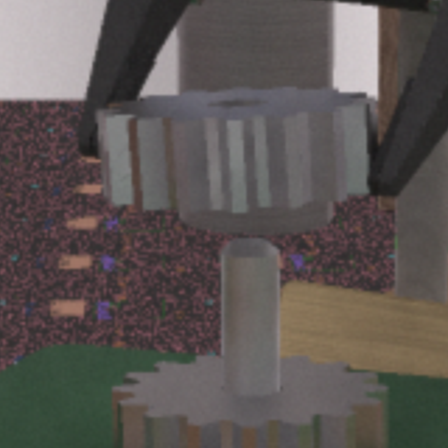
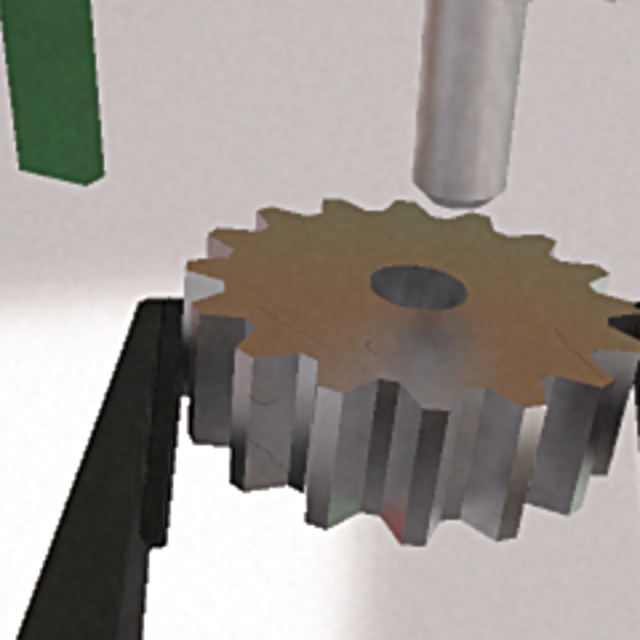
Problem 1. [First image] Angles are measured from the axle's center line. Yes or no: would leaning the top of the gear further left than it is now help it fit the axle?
no
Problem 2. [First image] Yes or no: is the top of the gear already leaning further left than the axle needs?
yes
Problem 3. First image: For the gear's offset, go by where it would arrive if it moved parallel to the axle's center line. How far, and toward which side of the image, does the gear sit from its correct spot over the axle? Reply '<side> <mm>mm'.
left 1.1mm
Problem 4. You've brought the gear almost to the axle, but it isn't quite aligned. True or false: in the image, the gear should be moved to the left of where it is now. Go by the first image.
False
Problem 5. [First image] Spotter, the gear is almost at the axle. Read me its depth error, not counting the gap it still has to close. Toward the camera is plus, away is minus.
-9.0 mm
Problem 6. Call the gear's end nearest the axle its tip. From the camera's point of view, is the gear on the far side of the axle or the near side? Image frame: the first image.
The far side
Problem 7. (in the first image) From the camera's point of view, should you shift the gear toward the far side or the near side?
The near side
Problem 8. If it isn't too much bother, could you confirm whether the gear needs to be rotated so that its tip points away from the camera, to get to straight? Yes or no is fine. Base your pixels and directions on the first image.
Yes
